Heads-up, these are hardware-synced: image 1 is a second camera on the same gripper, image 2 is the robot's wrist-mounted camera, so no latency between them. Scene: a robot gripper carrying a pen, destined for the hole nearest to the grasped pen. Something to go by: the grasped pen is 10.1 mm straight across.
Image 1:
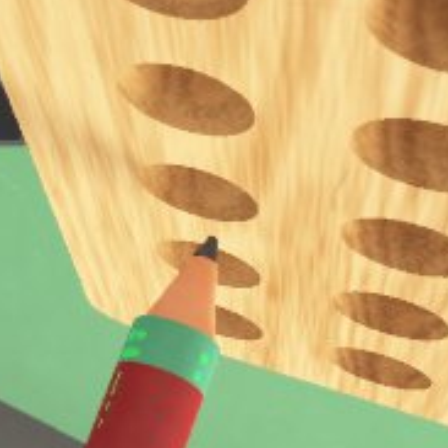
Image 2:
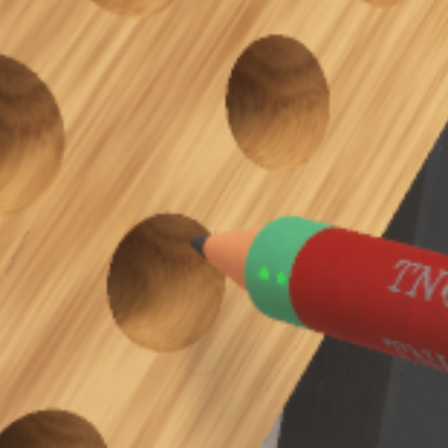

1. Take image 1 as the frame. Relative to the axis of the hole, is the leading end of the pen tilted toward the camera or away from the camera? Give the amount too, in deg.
3° away

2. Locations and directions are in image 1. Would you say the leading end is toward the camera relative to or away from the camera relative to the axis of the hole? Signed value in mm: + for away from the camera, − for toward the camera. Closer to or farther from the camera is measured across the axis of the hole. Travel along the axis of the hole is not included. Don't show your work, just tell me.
+3.3

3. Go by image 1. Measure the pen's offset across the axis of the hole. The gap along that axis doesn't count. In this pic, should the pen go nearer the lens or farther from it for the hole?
Nearer
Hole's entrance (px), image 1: [197, 193]
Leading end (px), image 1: [213, 237]
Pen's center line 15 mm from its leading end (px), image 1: [170, 353]
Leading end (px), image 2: [193, 242]
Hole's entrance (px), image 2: [168, 283]
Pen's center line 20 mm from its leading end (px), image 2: [343, 283]
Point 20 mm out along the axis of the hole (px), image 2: [318, 317]
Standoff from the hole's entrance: 3.3 mm
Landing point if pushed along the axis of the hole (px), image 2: [170, 236]
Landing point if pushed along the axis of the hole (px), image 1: [222, 212]
